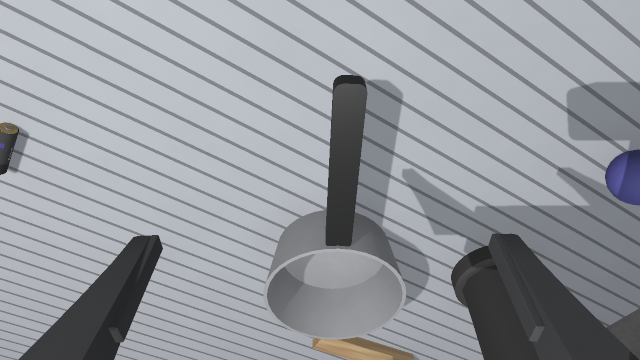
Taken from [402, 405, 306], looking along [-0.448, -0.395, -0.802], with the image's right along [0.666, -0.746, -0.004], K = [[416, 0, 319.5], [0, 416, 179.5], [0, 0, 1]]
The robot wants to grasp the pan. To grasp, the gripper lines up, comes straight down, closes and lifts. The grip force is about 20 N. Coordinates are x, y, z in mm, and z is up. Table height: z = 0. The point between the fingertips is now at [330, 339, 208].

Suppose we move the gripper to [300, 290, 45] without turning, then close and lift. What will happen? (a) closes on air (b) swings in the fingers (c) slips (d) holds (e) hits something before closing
b
